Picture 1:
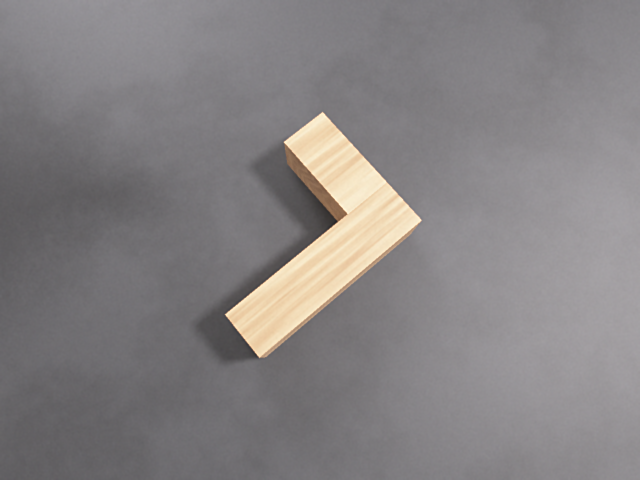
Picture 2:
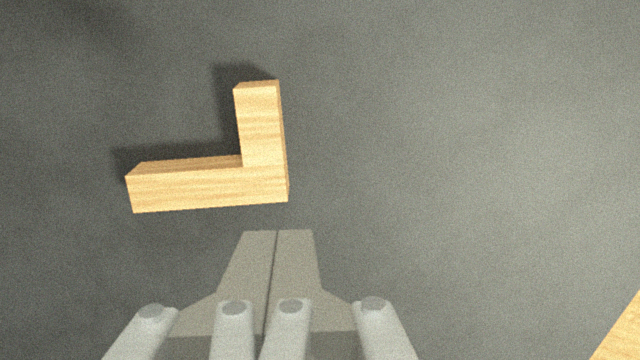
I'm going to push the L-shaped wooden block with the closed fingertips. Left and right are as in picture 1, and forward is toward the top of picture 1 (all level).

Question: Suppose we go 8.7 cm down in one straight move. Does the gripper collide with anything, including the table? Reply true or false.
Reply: false
